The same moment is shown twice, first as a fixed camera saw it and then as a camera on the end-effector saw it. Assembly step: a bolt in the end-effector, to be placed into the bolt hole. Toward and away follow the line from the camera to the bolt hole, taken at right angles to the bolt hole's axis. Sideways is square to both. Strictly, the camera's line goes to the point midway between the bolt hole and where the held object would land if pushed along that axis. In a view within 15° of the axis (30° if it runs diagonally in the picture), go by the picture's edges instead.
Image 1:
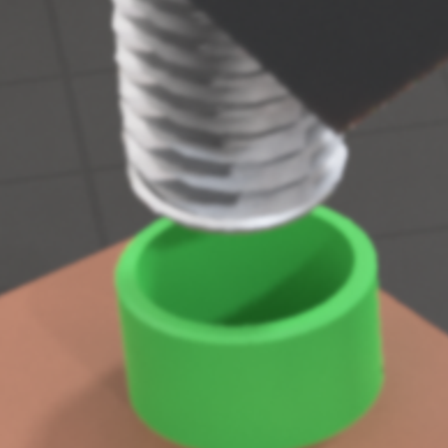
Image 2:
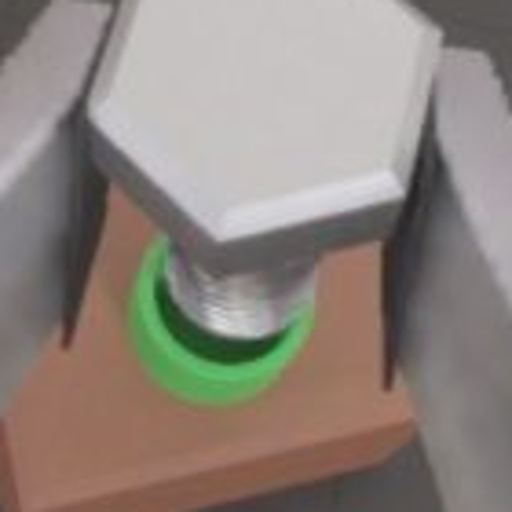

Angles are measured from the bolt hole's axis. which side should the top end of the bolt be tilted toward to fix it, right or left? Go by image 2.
right

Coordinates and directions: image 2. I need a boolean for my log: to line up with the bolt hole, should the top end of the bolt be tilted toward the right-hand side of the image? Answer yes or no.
yes

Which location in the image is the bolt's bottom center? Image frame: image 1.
(236, 168)

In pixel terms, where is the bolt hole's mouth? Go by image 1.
(245, 263)

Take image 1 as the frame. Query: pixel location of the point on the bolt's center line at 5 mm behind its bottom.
(232, 111)

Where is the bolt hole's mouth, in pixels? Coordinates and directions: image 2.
(227, 291)

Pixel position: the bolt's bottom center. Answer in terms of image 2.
(241, 267)

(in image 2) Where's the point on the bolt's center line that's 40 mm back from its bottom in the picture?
(263, 99)

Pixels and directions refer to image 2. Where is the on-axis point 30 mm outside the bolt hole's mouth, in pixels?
(284, 189)

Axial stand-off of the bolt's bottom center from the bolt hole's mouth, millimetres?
8 mm

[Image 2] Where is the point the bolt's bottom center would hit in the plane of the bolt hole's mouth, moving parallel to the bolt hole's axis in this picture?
(227, 291)

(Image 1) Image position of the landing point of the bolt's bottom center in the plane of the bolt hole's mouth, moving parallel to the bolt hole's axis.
(245, 263)
